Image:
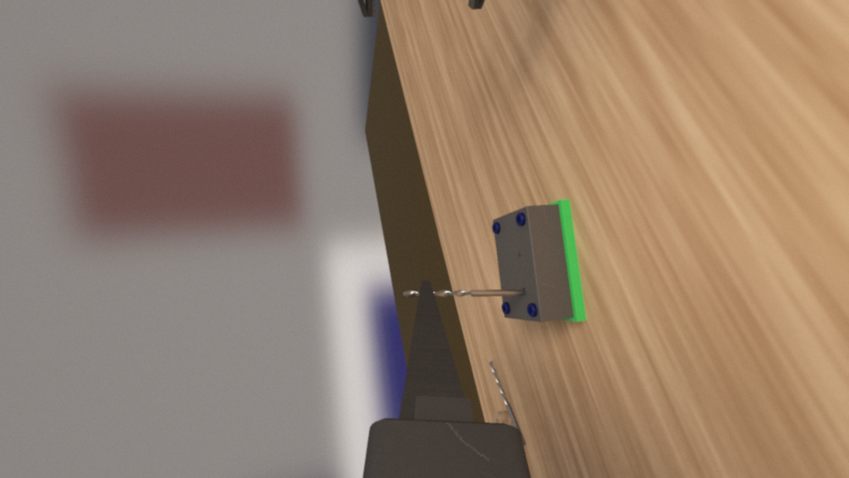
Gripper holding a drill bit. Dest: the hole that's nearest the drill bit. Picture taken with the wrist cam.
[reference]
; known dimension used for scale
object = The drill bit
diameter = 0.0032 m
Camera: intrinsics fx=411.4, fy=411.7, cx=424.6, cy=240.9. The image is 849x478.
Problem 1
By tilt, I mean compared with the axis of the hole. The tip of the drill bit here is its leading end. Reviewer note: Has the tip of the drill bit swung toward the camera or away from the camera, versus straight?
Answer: The tip has swung 2.2° toward the camera.
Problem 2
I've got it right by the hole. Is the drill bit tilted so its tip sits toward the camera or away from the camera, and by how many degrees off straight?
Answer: Tip toward the camera, 2.2°
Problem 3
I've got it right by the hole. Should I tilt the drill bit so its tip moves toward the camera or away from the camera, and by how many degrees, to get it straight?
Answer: Tip away from the camera, 2.2°
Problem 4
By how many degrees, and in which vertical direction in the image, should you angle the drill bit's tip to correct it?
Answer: 5.6° up
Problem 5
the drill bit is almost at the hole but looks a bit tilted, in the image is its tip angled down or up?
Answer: its tip is angled down.
